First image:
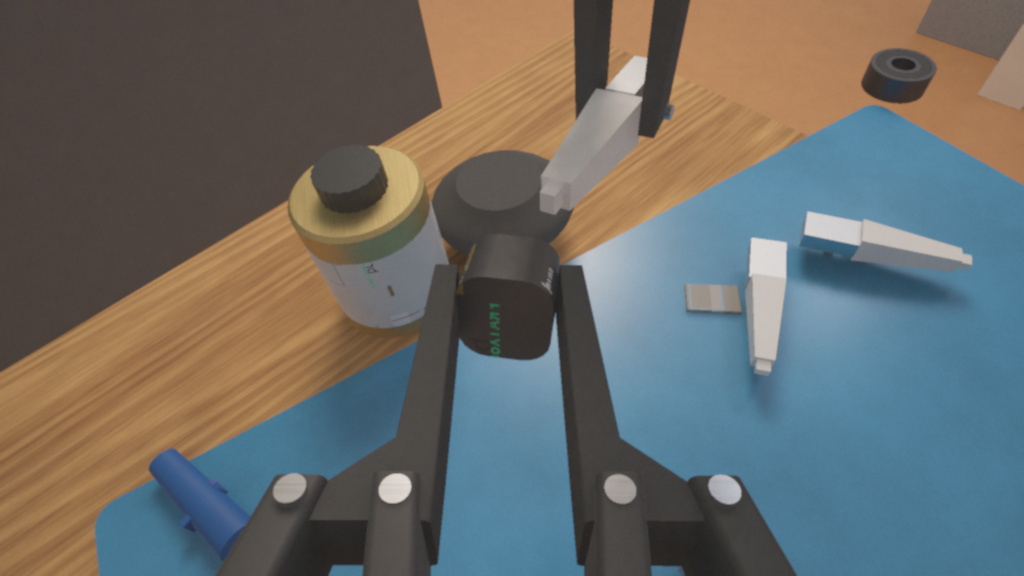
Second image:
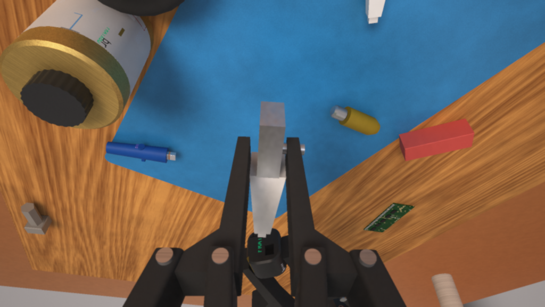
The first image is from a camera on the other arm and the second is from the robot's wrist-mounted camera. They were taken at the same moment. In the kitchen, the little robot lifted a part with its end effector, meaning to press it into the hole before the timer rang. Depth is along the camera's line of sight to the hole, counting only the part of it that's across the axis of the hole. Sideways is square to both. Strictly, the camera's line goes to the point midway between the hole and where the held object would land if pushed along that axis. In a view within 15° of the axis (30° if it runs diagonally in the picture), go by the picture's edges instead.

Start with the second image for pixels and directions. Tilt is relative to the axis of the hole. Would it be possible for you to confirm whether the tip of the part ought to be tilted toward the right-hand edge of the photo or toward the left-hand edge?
It ought to be tilted toward the right-hand edge.

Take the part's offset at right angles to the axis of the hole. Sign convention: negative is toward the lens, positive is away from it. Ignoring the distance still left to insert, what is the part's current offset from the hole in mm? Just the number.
-3.6

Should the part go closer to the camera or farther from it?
Farther

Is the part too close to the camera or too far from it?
Too close

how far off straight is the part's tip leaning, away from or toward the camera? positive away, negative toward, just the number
+10°

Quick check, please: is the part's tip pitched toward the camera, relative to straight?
No

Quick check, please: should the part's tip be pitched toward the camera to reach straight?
Yes
